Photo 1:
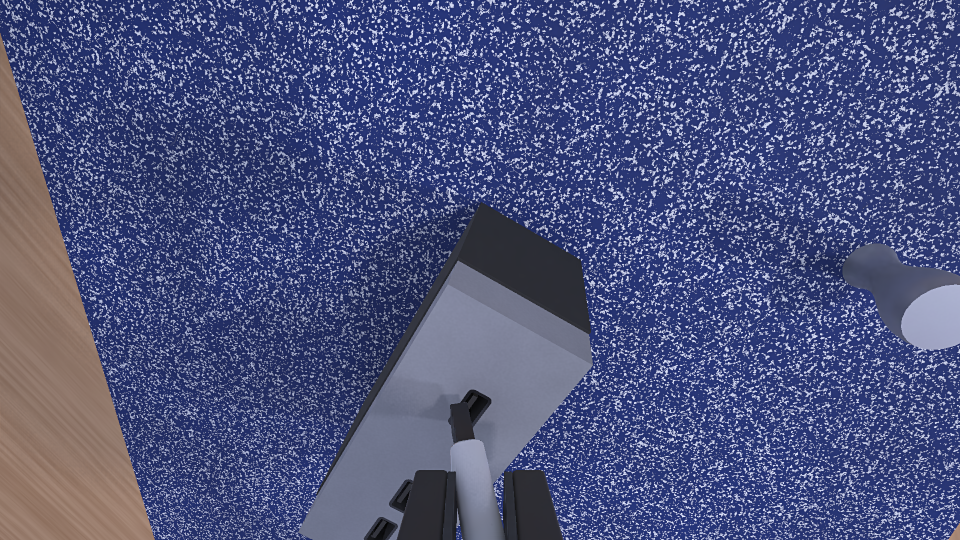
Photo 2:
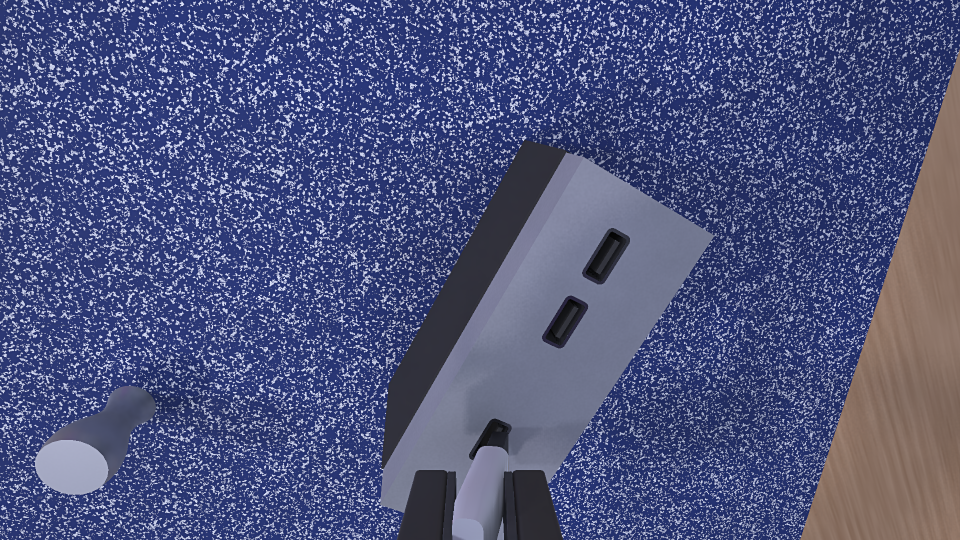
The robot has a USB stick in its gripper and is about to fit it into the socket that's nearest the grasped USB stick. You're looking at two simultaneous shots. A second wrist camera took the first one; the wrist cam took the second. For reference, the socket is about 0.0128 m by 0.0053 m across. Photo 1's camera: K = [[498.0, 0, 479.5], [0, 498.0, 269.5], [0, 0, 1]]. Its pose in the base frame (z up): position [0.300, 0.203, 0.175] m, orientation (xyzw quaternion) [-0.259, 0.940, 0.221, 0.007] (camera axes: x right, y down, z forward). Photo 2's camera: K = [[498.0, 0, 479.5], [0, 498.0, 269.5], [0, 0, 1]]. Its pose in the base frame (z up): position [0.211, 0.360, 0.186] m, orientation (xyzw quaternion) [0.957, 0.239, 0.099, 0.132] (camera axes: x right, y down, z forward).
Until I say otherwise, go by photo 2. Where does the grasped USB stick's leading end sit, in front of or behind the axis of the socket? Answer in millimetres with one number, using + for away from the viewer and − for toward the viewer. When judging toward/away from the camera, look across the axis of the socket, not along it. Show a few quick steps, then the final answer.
Photo 2: tip at [500, 452], socket at [490, 441]
Photo 1: tip at [458, 416], socket at [469, 411]
Let g be the gap along the axis, d the offset away from photo 2's camera, and s the offset to the right in photo 2
s ≈ 2.1 mm
In photo 2 it looks 3.3 mm out along the axis: 0.61 g + 0.79 d - 0.01 s = 3.3
In photo 1 it looks 2.0 mm out along the axis: 0.66 g - 0.7 d + 0.29 s = 2.0
Solving: g = 3.6 mm, d = 1.4 mm
Final answer: 1.4
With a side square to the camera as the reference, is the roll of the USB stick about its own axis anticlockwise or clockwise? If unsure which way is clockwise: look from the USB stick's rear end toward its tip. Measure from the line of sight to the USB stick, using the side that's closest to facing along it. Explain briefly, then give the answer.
Across its tip, its midline runs from [492, 451] to [508, 453]
Square to the camera, that would run from [492, 449] to [508, 455]
So it's rolled about 18° anticlockwise
Final answer: Anticlockwise
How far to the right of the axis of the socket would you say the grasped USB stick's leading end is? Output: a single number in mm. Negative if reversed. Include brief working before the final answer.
Tip at [500, 452], socket at [490, 441]
Gap along the axis ≈ 3.6 mm
Pushed straight in, it lands at [498, 444]
Its miss has a component of 7.3 px to the right
Scale that way ≈ 3.55 px/mm
Offset = 7.3 / 3.55 = 2.1 mm
Final answer: 2.1
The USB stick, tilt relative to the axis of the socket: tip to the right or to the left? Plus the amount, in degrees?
15° right
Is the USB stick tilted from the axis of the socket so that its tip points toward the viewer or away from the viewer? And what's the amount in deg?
17° away
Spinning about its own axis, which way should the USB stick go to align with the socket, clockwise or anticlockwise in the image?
It should go clockwise.
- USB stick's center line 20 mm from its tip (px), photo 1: [472, 486]
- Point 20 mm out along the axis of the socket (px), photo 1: [457, 467]
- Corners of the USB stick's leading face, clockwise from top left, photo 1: [449, 403], [466, 401], [467, 428], [451, 431]
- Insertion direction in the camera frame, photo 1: [0.13, -0.41, 0.90]
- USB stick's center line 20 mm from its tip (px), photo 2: [487, 489]
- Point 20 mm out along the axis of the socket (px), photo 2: [502, 493]
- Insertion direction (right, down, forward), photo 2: [-0.13, -0.30, 0.95]
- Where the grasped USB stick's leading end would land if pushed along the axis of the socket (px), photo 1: [461, 407]
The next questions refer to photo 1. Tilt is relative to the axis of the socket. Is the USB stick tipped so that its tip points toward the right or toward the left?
Its tip points toward the left.
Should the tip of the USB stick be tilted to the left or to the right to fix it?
The tip should be tilted to the right.
